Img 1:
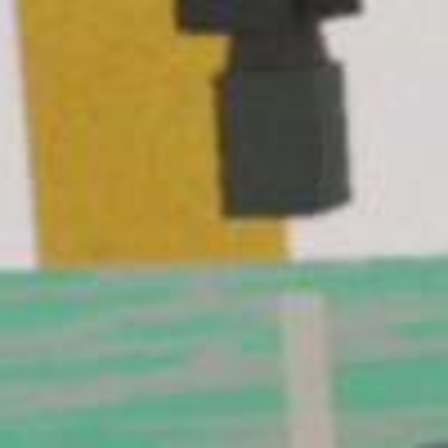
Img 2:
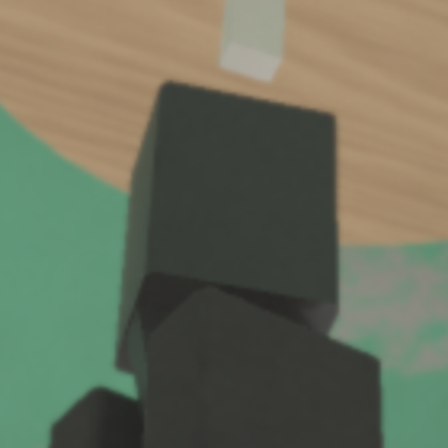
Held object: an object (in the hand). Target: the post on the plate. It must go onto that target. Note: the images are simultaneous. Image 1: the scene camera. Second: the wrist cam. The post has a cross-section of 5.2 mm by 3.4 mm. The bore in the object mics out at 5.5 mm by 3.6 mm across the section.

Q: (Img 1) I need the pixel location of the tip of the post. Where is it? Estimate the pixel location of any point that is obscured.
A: (300, 294)
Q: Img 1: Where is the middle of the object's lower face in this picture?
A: (287, 211)
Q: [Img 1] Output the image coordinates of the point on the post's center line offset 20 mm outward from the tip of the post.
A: (290, 159)
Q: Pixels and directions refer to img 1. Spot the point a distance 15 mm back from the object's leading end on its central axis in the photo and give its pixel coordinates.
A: (280, 110)
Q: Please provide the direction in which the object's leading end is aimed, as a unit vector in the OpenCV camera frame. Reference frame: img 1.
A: [0.08, 0.96, 0.26]
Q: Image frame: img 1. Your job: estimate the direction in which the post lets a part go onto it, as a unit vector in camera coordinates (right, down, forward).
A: [0.09, 0.98, 0.20]
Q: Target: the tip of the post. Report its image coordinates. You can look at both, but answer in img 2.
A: (250, 62)
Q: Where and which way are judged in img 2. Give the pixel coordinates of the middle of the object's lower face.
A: (231, 147)
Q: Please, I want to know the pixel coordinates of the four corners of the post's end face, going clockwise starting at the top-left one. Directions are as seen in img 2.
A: (231, 42), (282, 58), (269, 82), (219, 66)
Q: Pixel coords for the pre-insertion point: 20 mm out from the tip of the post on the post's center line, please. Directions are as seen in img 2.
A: (240, 212)
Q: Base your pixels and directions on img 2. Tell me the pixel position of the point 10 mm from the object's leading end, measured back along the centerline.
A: (228, 231)
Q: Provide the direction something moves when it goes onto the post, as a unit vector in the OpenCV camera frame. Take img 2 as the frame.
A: [0.00, -0.66, 0.75]
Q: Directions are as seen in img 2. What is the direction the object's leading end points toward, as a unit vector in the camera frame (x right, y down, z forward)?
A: [-0.02, -0.70, 0.71]
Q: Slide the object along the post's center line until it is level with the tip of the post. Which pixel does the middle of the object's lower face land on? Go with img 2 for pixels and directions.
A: (238, 58)
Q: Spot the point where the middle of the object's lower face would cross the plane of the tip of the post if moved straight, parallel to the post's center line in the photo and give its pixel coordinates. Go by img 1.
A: (293, 294)
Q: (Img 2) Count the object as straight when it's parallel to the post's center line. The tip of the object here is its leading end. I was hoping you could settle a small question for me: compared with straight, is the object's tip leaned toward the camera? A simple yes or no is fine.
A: Yes
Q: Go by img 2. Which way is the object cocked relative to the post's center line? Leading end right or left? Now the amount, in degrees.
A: 1° left
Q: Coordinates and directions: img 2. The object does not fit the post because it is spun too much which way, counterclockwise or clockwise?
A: counterclockwise
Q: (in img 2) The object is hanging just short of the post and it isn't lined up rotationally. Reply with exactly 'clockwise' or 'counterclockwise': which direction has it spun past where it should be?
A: counterclockwise
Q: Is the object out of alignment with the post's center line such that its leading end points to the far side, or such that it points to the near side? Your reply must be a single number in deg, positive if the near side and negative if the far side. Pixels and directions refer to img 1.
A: -3
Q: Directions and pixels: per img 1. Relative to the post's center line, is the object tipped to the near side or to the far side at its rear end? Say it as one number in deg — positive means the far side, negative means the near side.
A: -3
